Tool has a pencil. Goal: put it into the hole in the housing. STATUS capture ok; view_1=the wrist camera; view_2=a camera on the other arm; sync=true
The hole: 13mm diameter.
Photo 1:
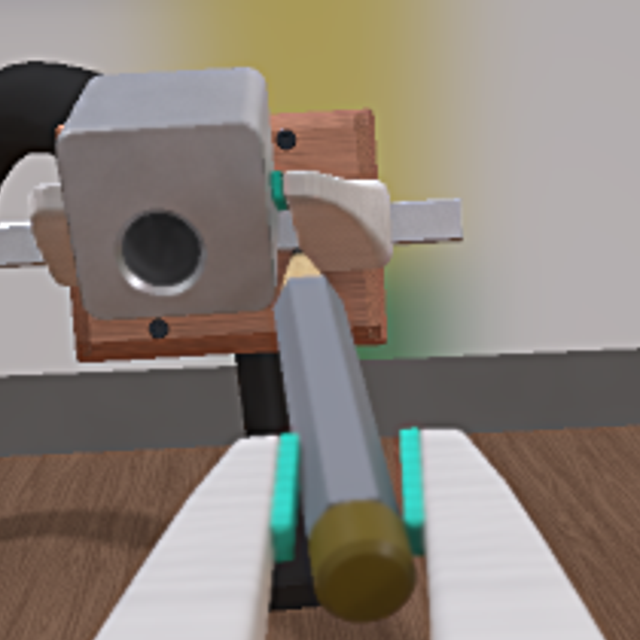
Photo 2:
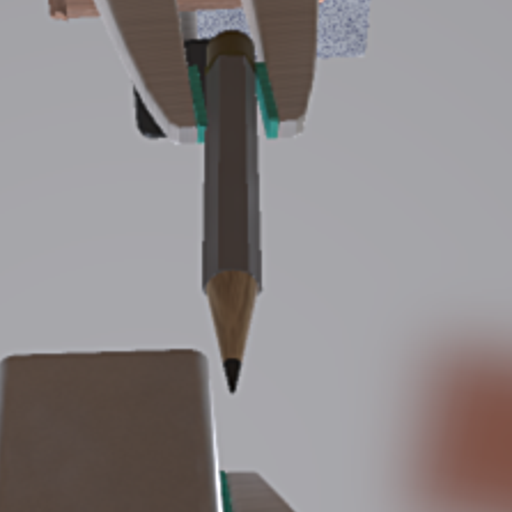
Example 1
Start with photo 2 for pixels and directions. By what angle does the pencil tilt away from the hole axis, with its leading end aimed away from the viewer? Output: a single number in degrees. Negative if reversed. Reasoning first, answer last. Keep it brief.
Leading end at (232, 391)
50 mm back along its center line: (231, 189)
If it were straight, that would be at (211, 189)
The difference has a component of 1.3 px away from the viewer
At about 4.37 px/mm, that's 1.3 / 4.37 = 0.3 mm
Its rear end leans asin(0.3 / 50) = 0° that way
So: 0

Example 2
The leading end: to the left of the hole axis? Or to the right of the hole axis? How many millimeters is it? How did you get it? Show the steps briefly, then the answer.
Leading end at (232, 391), hole at (93, 400)
Gap along the axis ≈ 0.2 mm
Pushed straight in, it lands at (232, 392)
Its miss has a component of 139.5 px to the right
Scale that way ≈ 6.21 px/mm
Offset = 139.5 / 6.21 = 22.5 mm
So: right, 22.5 mm

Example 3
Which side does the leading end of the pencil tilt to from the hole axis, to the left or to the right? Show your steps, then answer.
Leading end at (232, 391)
50 mm back along its center line: (231, 189)
If it were straight, that would be at (211, 189)
The difference has a component of 19.6 px to the right
At about 5.29 px/mm, that's 19.6 / 5.29 = 3.7 mm
Its rear end leans asin(3.7 / 50) = 4° that way, so its leading end points to the left
So: left
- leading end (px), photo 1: (296, 250)
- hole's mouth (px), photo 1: (160, 253)
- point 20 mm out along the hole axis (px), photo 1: (148, 301)
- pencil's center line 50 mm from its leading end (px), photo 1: (324, 384)
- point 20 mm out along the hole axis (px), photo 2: (93, 311)
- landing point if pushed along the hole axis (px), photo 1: (296, 249)
